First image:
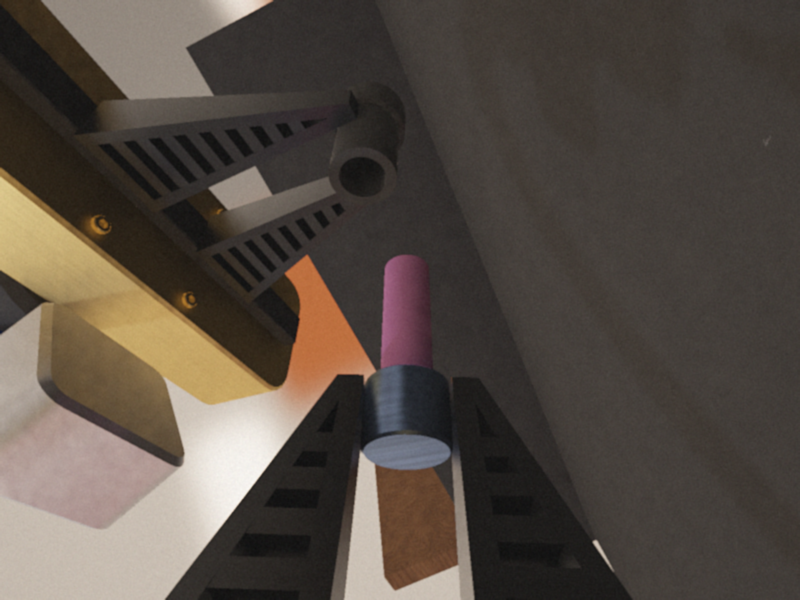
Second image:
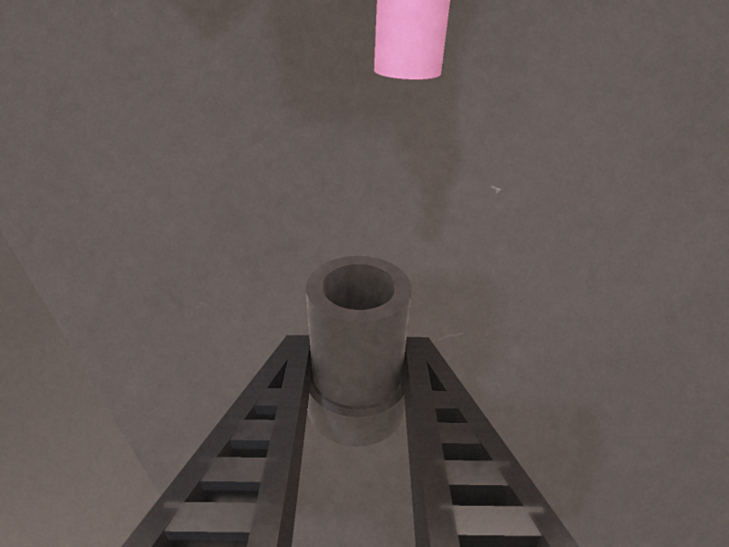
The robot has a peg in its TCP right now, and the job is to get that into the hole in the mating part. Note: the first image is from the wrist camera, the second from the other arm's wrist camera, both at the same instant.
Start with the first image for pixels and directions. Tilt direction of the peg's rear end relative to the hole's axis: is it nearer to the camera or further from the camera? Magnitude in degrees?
0°
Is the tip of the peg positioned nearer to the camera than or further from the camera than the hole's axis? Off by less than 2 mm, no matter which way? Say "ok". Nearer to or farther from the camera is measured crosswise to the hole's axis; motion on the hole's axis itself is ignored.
ok
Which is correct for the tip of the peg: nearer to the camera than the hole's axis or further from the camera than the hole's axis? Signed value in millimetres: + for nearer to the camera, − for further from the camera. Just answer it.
-1
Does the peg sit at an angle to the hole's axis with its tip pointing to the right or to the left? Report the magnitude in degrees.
1° left
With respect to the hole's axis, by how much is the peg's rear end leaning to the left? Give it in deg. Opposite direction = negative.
-1
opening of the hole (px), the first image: (362, 177)
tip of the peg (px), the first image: (407, 270)
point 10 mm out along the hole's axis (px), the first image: (359, 202)
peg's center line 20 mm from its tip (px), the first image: (406, 347)
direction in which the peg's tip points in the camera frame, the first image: [0.01, -0.76, 0.65]
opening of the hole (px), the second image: (358, 285)
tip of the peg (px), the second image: (407, 71)
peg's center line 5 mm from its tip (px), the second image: (410, 32)
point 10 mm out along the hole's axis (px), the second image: (359, 233)
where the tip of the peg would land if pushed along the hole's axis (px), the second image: (393, 251)
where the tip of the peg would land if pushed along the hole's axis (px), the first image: (409, 183)
